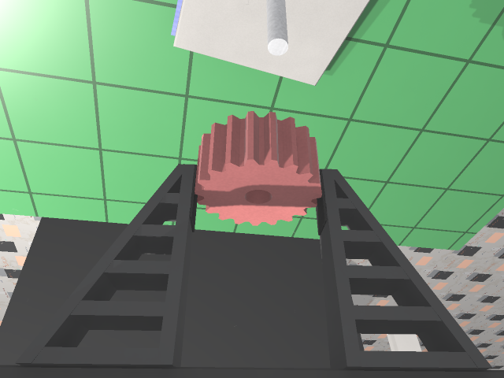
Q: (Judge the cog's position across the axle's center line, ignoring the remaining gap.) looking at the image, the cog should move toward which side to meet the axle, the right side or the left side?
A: the right side
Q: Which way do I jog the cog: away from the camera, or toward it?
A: toward
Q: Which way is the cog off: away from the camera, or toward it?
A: away
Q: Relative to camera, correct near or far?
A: Near
